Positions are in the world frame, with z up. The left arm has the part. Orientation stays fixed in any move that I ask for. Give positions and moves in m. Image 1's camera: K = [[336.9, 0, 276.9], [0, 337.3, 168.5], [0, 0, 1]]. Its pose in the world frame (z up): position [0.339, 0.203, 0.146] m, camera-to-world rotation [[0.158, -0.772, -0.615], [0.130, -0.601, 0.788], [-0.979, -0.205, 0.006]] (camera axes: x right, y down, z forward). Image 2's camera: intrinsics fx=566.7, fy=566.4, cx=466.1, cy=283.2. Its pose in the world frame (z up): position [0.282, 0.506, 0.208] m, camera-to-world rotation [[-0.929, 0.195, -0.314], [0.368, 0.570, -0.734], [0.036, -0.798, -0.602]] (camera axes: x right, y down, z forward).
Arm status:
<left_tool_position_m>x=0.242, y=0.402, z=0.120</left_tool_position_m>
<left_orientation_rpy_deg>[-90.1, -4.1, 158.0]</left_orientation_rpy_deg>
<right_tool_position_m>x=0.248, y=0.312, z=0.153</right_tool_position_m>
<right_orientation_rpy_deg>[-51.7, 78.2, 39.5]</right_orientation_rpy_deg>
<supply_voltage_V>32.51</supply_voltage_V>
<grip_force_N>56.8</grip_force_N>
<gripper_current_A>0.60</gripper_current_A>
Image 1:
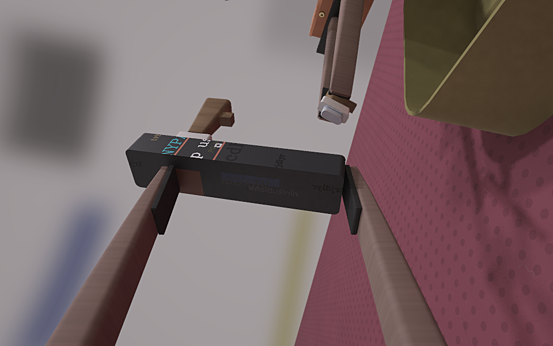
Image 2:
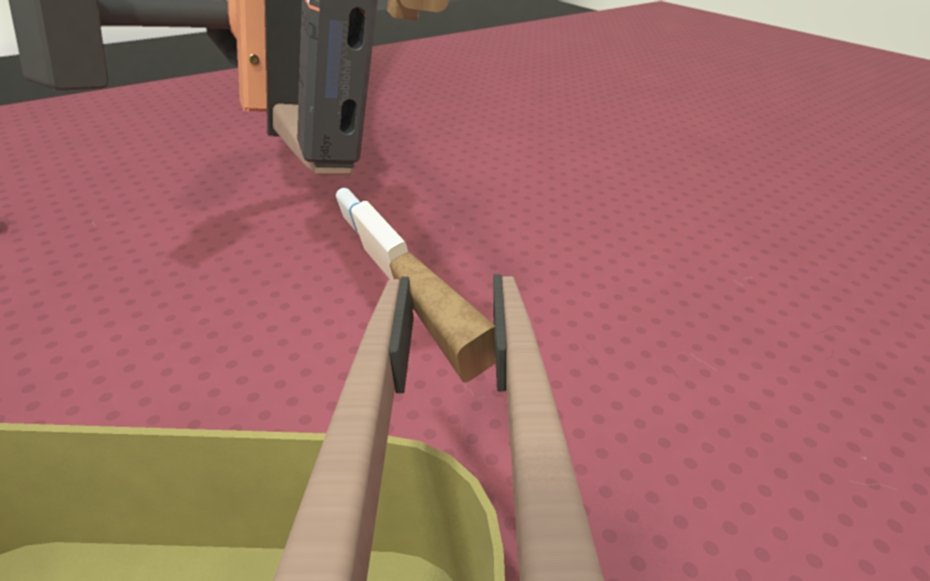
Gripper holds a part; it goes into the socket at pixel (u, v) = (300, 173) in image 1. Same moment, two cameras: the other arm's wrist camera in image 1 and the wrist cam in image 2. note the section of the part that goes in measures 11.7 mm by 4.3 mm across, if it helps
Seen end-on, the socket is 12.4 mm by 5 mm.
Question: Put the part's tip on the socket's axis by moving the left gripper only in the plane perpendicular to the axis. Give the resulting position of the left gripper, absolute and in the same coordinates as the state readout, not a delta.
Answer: x=0.232, y=0.403, z=0.128
